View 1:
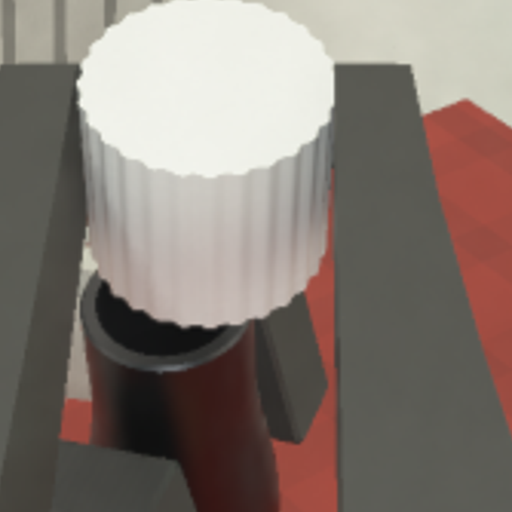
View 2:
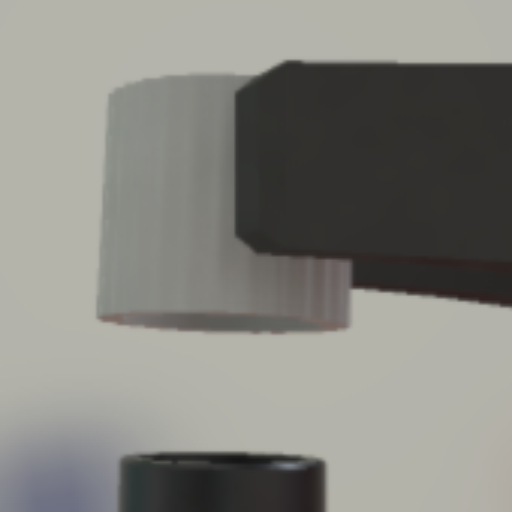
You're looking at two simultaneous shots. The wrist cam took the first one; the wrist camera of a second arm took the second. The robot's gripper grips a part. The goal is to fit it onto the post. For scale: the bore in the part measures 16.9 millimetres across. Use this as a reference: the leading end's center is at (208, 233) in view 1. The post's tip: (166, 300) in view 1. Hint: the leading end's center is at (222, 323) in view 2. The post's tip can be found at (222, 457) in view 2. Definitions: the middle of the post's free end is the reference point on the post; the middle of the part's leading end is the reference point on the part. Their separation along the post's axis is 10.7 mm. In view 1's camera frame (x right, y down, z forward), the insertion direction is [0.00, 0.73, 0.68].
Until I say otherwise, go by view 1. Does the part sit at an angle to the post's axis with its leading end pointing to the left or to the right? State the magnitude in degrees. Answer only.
left, 2.2°
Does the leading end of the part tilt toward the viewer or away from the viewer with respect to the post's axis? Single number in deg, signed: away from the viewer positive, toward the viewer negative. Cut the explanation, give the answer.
2.3
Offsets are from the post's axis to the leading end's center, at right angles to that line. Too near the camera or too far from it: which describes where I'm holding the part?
Too near the camera.
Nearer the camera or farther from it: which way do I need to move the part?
Farther from it.
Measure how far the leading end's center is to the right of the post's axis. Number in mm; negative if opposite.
4
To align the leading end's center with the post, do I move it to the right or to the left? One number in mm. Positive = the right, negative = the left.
-4
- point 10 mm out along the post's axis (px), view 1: (160, 227)
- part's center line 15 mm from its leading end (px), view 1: (208, 114)
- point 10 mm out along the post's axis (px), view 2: (224, 330)
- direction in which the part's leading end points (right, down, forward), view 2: [-0.03, 0.98, -0.20]
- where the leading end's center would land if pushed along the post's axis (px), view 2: (220, 454)
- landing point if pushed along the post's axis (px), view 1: (213, 311)
